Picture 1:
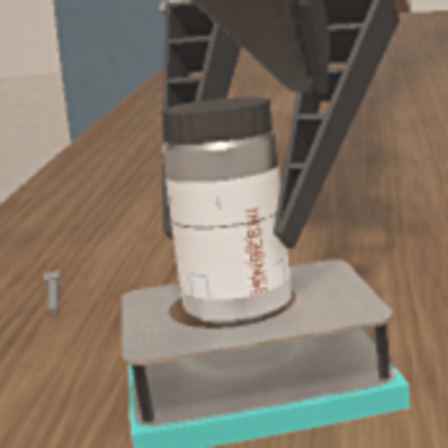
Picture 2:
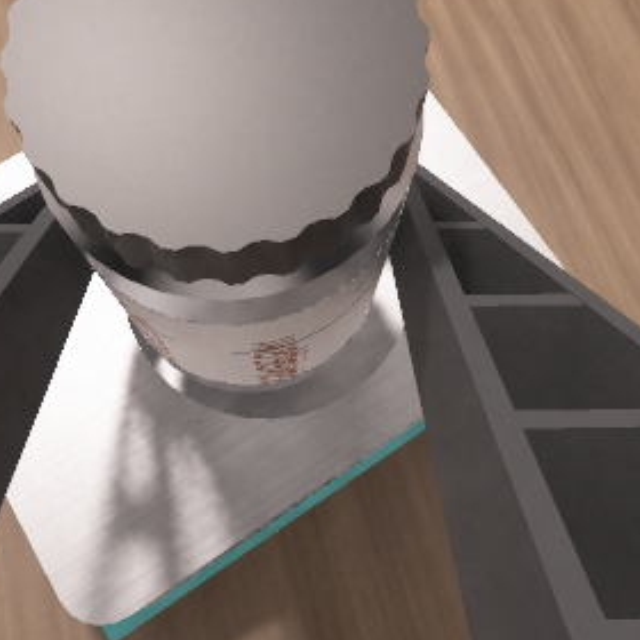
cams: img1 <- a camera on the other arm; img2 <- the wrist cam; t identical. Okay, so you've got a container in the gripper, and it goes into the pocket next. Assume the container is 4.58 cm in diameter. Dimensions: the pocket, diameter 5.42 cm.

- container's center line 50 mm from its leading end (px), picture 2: (236, 169)
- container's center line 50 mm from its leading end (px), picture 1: (223, 186)
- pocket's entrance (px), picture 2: (268, 270)
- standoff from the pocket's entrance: 0.2 mm
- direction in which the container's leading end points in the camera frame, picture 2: [-0.03, 0.35, 0.94]
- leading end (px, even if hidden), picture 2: (252, 269)
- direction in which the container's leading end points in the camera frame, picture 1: [0.07, 0.96, 0.26]
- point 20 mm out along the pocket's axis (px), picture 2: (265, 238)

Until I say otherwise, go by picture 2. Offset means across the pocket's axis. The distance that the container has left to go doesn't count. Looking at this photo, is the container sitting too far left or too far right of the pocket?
It's sitting too far left.
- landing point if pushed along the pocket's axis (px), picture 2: (252, 269)

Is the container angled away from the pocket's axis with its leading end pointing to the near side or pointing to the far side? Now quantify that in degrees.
0°
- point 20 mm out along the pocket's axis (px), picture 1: (226, 258)
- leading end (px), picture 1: (238, 303)

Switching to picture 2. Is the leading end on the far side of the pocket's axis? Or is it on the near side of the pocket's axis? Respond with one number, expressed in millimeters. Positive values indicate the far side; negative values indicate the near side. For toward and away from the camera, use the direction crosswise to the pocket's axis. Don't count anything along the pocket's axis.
0.5
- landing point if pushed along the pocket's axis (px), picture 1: (238, 303)
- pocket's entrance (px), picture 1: (232, 303)
